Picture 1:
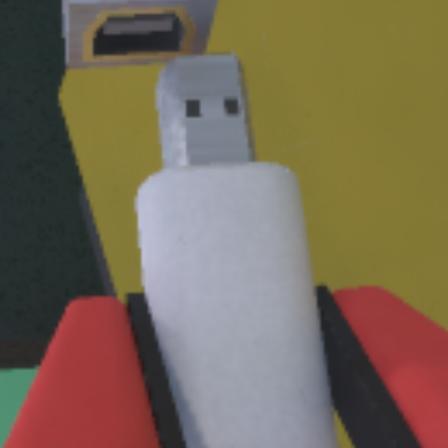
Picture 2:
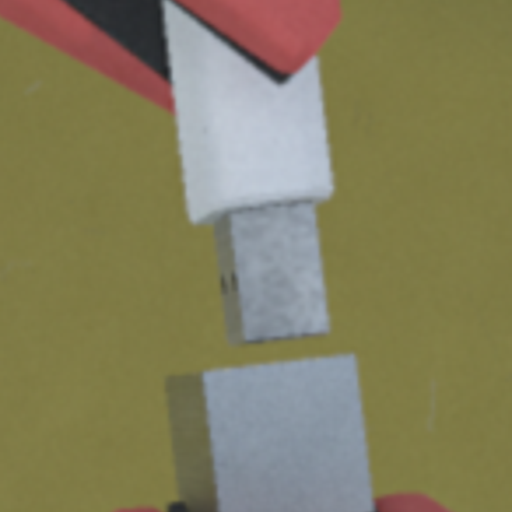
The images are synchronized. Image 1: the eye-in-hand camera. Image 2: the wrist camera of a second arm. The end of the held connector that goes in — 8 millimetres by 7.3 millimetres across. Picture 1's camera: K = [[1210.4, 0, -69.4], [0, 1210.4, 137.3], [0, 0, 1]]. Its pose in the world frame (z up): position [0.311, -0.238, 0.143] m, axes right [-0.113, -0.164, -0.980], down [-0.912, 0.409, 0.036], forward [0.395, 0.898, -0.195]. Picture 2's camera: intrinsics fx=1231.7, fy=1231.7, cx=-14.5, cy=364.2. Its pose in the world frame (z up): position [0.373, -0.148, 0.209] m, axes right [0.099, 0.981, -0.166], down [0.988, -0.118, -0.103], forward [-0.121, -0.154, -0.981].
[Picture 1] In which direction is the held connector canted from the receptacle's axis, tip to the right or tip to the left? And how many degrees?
0°
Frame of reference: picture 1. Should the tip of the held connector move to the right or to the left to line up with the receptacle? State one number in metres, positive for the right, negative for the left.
-0.0054
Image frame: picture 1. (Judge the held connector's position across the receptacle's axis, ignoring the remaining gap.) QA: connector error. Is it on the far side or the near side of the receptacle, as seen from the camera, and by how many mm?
Far side, 5.0 mm
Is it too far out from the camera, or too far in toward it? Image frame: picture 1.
Too far out from the camera, 5.0 mm.
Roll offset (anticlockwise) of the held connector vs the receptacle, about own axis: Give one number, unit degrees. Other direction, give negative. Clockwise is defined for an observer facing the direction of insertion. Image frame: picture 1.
0
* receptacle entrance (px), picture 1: [138, 34]
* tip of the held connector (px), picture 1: [200, 71]
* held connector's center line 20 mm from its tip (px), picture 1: [224, 268]
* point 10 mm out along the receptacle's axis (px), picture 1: [148, 130]
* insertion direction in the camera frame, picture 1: [-0.02, -0.91, 0.41]
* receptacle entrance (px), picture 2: [253, 366]
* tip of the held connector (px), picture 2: [275, 340]
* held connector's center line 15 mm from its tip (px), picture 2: [255, 178]
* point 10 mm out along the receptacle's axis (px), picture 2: [239, 251]
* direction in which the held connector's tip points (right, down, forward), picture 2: [0.12, 0.99, -0.02]
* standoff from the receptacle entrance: 0.0021 m
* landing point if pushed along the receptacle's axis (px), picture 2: [277, 363]
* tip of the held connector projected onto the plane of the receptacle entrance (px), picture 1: [198, 51]
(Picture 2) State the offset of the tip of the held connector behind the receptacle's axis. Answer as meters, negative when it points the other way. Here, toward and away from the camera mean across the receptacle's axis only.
0.0071
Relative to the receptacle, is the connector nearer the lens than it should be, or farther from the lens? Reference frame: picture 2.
Farther
